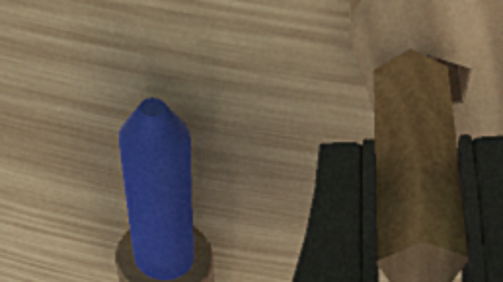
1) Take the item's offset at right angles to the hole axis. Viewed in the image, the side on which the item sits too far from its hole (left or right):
Left

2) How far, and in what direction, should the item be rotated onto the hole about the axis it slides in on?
11 degrees counterclockwise

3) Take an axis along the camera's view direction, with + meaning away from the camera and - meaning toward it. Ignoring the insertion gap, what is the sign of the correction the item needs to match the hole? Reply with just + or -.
+

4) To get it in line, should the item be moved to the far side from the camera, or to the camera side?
To the far side from the camera, 3.6 mm.

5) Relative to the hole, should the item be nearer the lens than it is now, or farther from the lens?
Farther
